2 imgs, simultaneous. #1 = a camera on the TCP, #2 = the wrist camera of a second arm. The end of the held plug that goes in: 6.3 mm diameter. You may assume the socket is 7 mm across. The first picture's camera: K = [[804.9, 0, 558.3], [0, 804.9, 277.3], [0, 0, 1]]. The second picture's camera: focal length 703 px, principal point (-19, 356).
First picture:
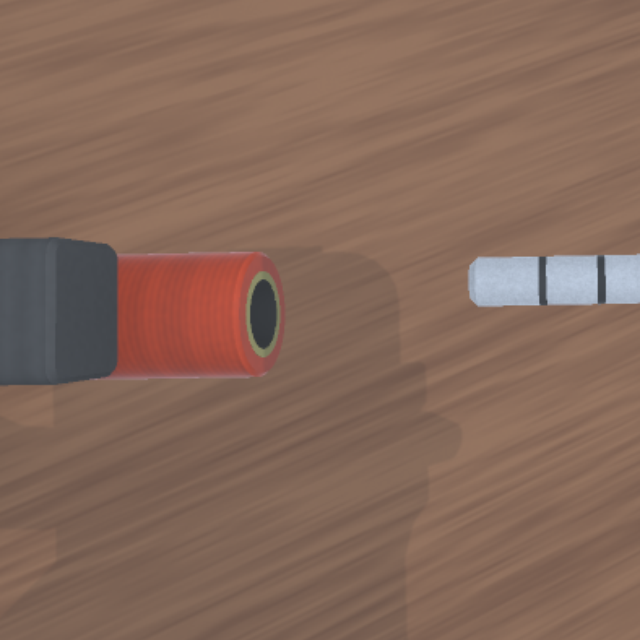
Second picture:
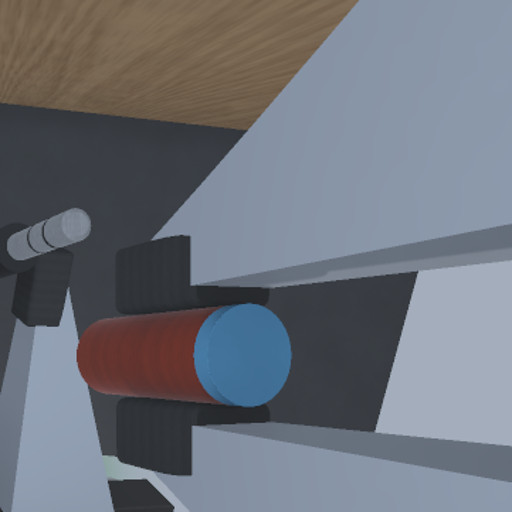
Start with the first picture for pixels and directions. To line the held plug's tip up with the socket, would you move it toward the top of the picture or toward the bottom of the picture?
down

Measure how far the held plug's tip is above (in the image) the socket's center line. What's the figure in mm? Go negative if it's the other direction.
+3.2

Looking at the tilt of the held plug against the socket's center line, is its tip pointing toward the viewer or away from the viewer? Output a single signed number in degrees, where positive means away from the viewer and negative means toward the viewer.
0.0

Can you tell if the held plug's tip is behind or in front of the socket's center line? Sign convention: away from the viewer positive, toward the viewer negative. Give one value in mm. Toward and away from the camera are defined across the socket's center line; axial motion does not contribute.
+25.4

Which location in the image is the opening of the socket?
(263, 314)

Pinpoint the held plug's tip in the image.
(470, 282)

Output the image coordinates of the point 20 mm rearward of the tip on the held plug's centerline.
(623, 279)

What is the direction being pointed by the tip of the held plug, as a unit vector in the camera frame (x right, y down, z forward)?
[-1.00, 0.02, 0.02]

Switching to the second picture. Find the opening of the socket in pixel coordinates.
(109, 356)

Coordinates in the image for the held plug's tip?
(78, 223)

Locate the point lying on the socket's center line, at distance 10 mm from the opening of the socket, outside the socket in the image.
(80, 356)

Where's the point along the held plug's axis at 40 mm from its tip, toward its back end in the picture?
(2, 253)

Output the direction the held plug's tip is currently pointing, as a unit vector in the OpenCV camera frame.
[0.34, 0.00, -0.94]

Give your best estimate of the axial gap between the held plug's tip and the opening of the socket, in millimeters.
17.4 mm

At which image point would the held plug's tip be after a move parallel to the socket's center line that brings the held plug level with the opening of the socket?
(127, 205)

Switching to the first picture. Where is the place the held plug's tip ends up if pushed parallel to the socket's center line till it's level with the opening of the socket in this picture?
(338, 284)

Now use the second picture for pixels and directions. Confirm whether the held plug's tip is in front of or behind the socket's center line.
behind

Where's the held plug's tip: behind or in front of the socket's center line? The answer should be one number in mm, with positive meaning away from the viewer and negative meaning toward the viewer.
+8.7
